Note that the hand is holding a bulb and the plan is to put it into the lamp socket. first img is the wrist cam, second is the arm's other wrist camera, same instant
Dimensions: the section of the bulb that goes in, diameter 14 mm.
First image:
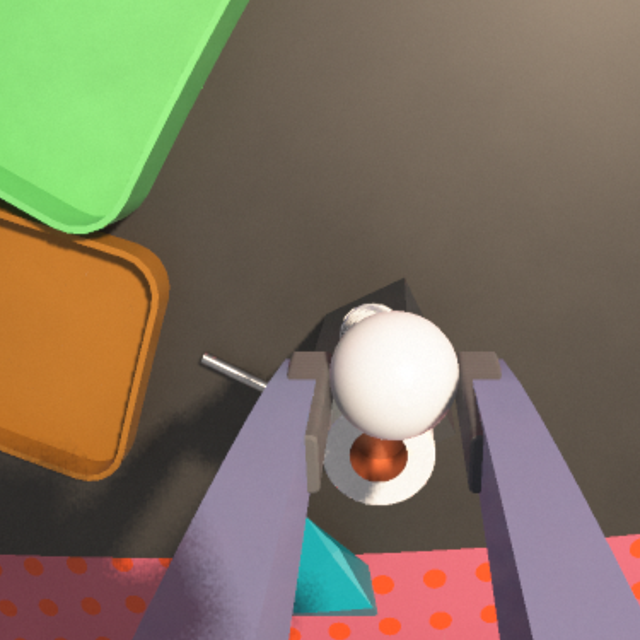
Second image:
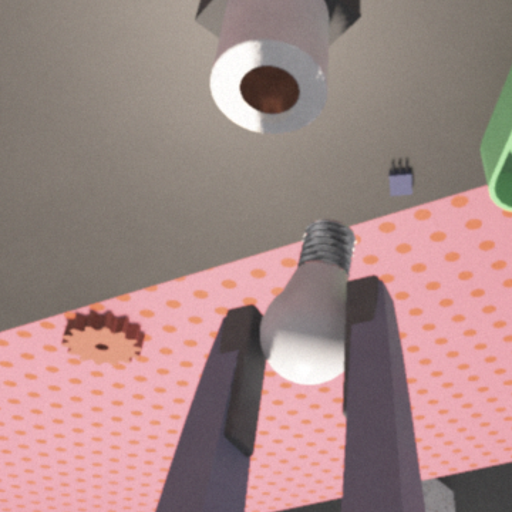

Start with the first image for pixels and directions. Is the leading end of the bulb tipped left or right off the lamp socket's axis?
left
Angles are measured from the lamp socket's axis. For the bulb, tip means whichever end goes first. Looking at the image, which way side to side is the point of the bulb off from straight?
Left
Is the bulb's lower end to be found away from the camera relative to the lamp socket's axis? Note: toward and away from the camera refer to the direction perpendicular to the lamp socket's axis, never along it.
no
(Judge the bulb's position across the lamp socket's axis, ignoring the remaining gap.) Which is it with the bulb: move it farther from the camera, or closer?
Move it farther from the camera, 37 mm.
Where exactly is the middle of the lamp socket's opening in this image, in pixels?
(378, 456)
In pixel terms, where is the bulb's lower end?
(371, 333)
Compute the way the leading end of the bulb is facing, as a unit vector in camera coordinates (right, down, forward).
[-0.17, -0.25, 0.95]
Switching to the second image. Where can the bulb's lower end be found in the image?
(331, 233)
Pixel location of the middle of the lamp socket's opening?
(269, 90)
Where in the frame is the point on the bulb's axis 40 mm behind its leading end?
(301, 375)
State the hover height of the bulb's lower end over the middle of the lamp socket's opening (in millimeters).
17 mm
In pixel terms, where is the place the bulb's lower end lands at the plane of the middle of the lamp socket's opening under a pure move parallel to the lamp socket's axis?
(331, 187)
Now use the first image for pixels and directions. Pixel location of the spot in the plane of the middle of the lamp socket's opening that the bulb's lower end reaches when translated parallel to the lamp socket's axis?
(373, 313)
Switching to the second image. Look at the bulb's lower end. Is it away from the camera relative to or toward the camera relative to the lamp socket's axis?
away
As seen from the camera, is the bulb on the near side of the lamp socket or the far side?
far
